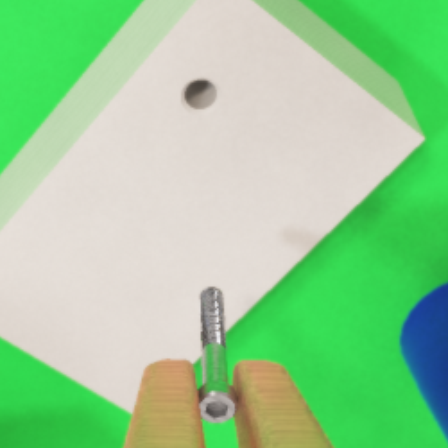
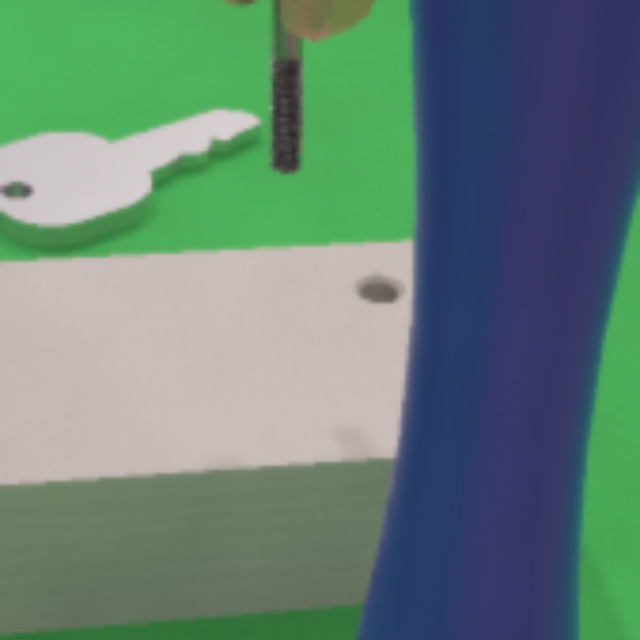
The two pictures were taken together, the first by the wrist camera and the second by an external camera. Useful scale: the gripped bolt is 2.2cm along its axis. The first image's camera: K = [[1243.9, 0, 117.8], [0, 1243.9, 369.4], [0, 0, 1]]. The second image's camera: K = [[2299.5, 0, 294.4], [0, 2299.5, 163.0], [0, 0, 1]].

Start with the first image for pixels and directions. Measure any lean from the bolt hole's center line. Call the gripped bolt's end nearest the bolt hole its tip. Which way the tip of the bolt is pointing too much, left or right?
It points too much to the right.
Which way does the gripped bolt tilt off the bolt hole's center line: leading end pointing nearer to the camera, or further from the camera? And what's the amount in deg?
Further, 0.9°
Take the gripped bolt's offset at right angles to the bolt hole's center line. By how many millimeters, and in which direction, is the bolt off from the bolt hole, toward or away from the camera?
16.3 mm away from the camera
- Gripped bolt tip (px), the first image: (211, 295)
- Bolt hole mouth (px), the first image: (201, 96)
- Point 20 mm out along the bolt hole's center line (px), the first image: (216, 173)
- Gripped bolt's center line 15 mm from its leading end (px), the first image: (214, 371)
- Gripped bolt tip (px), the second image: (286, 167)
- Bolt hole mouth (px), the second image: (379, 289)
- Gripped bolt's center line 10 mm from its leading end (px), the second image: (287, 69)
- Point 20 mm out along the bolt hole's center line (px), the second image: (395, 117)
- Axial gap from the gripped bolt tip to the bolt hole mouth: 21.0 mm
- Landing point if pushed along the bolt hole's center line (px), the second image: (273, 354)
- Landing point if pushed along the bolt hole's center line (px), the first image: (197, 207)
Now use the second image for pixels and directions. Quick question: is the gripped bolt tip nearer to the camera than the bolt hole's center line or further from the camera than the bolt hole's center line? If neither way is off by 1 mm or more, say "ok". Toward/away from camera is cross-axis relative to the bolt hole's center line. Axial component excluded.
Nearer
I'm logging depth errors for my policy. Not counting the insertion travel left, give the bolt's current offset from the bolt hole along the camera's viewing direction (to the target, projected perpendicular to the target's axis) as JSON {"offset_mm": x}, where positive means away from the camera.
{"offset_mm": -13.2}
